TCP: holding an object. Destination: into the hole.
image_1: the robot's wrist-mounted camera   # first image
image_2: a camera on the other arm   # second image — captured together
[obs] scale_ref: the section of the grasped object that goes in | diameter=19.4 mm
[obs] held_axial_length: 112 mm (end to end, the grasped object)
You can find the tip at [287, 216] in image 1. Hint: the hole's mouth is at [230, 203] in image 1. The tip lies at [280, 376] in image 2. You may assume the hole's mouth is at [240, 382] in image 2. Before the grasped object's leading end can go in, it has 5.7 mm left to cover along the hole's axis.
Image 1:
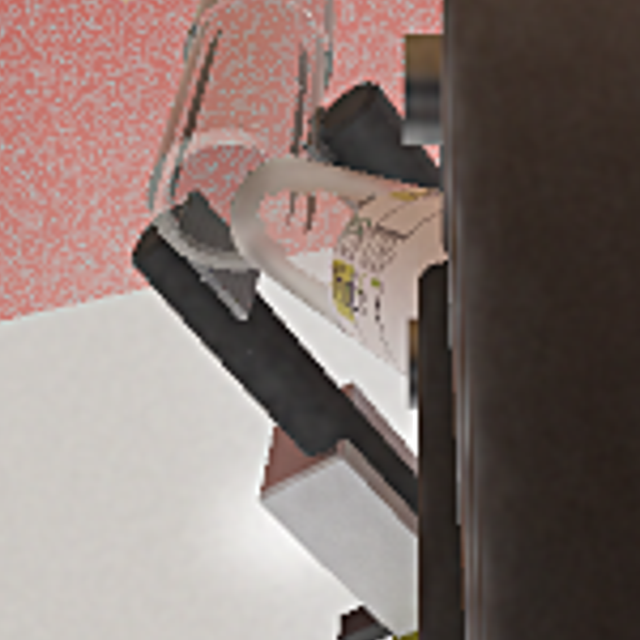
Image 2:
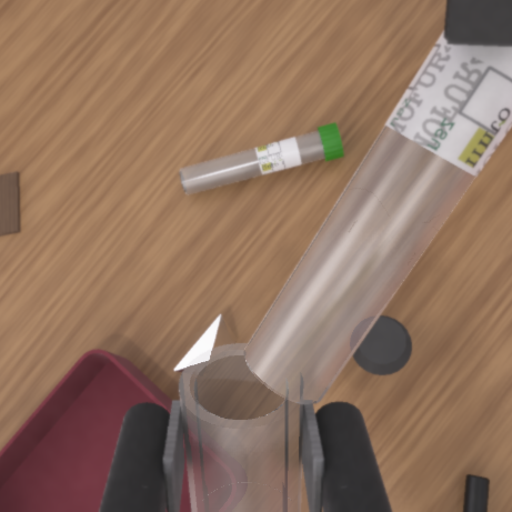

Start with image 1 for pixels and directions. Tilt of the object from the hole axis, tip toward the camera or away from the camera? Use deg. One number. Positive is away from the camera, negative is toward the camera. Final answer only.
30
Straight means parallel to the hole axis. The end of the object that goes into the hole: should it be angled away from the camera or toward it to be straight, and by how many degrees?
Toward the camera, 30°
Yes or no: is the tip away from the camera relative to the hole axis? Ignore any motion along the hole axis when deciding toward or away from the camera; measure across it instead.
no
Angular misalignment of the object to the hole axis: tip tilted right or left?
left
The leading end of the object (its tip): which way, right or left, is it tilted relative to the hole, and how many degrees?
Left, 14°
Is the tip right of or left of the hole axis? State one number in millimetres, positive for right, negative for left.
9.5
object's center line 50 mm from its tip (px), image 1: [394, 266]
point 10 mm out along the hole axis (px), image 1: [224, 238]
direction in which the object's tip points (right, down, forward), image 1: [-0.41, -0.23, 0.88]
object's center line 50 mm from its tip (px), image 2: [412, 176]
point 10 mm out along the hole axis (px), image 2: [239, 347]
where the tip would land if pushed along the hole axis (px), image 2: [280, 396]
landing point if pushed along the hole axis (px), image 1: [289, 196]
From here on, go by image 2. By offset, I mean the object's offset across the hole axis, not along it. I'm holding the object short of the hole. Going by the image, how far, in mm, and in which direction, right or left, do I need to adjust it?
8.8 mm, left
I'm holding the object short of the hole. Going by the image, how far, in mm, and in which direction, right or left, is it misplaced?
8.8 mm, right
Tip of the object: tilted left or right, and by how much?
Left by 31°
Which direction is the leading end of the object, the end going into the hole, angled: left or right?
left
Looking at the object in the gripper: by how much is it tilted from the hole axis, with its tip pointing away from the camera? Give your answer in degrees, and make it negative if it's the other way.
-13
